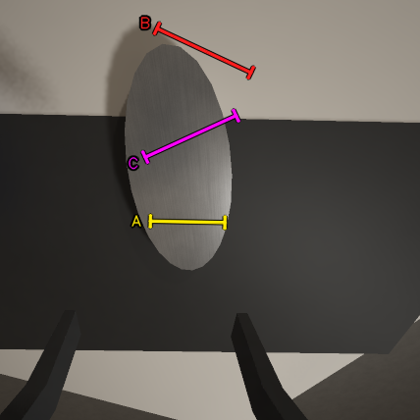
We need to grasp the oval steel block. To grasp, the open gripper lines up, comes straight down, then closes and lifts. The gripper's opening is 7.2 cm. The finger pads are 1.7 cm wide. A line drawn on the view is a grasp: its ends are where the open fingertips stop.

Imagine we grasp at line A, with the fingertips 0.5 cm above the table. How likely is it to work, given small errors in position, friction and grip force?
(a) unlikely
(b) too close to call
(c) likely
a
